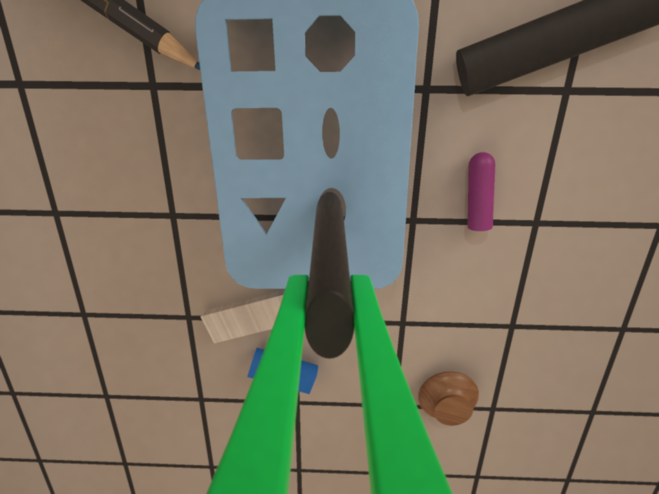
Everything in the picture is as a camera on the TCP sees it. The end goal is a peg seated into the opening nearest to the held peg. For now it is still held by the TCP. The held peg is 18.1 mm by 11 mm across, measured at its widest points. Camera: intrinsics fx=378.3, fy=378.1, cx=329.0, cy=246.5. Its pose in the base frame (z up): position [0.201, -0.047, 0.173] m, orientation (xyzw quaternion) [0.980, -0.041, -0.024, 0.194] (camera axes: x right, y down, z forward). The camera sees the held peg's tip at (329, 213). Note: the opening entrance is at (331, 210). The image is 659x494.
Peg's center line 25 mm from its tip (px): (329, 236)
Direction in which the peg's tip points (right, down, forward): [0.00, -0.40, 0.92]
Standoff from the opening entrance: 0.4 mm
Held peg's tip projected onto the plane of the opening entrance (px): (329, 212)
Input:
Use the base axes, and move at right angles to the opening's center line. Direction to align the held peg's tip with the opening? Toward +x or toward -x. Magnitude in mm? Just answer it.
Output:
1.0 mm +x
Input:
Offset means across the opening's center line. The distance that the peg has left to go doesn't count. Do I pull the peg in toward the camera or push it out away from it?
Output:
Pull it in toward the camera, 1.1 mm.
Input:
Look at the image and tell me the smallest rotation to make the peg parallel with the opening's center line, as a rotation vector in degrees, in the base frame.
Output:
[-1, -2, 0]
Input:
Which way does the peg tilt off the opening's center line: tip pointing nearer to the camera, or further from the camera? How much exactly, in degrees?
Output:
1° nearer
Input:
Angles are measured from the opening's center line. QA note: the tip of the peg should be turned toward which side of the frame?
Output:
Right
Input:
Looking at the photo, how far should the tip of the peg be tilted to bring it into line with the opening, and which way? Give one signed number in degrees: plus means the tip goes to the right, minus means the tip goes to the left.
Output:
2°
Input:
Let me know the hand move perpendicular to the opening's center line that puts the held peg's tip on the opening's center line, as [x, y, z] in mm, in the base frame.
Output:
[1.0, 0.9, 0.0]
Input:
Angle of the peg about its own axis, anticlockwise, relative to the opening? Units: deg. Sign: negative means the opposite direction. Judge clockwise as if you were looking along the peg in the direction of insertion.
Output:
-1
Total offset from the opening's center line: 1.4 mm
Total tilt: 2°
